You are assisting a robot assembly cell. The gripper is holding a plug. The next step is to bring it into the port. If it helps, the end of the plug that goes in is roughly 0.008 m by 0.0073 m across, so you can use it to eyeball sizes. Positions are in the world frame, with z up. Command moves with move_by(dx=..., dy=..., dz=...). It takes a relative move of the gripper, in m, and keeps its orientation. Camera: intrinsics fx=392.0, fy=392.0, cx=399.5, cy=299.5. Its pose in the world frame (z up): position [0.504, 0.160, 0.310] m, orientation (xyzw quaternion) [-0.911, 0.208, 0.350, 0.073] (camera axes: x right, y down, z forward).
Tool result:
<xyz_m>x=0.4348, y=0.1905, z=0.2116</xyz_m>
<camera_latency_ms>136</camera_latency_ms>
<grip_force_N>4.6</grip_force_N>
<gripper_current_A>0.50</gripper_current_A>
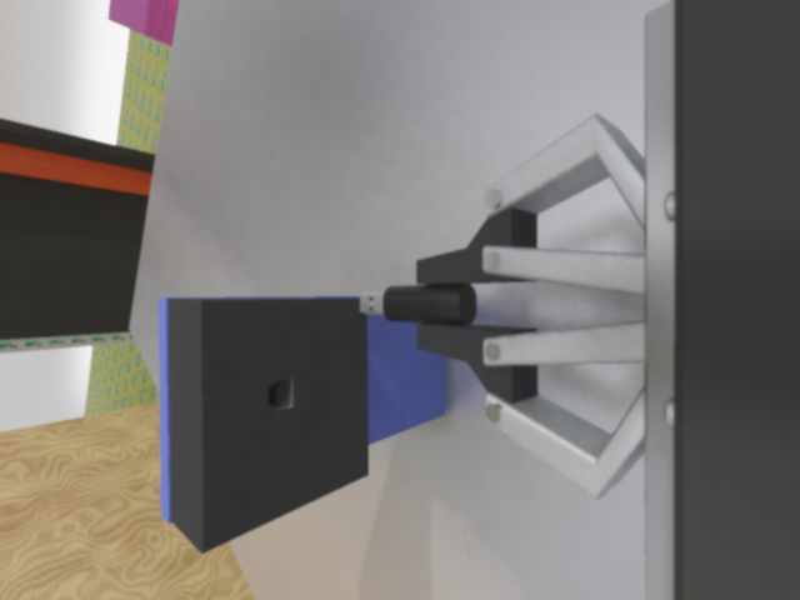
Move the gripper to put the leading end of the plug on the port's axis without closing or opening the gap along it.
move_by(dx=-0.0113, dy=-0.0237, dz=0.0345)
